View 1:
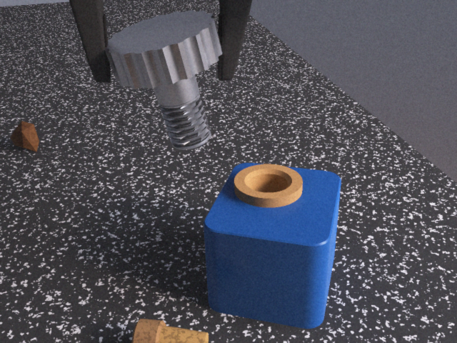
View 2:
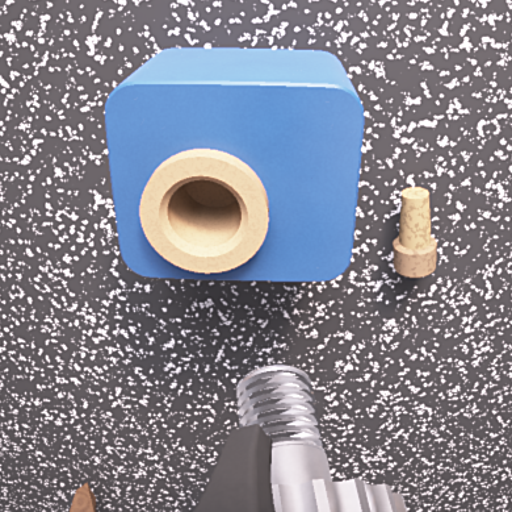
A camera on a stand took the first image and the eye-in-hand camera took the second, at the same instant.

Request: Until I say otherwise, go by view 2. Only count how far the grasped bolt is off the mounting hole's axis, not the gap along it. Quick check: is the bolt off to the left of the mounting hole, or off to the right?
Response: It's off to the right.
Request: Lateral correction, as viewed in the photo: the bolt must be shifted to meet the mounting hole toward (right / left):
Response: Left
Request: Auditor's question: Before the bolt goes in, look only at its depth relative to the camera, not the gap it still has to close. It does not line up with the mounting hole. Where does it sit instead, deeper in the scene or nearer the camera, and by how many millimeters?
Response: Deeper in the scene, 31 mm
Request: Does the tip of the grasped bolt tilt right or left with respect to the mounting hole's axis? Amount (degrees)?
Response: Left, 8 degrees
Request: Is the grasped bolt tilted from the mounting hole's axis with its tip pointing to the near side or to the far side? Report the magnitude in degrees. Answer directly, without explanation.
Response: Near side, 9 degrees
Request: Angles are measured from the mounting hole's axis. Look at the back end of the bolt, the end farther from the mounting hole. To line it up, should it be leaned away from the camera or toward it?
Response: Toward it
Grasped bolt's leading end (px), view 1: (191, 139)
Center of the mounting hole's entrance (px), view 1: (268, 180)
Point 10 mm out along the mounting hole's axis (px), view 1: (268, 163)
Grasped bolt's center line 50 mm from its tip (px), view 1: (161, 39)
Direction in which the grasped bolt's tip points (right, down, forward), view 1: [0.22, 0.81, 0.54]
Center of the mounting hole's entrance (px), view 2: (203, 218)
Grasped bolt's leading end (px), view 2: (273, 386)
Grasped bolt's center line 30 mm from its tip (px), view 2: (290, 489)
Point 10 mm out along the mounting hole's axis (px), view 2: (198, 236)
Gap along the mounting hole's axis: 29 mm
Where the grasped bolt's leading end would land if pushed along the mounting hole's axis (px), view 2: (274, 317)
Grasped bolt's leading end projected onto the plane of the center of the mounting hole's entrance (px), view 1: (195, 191)
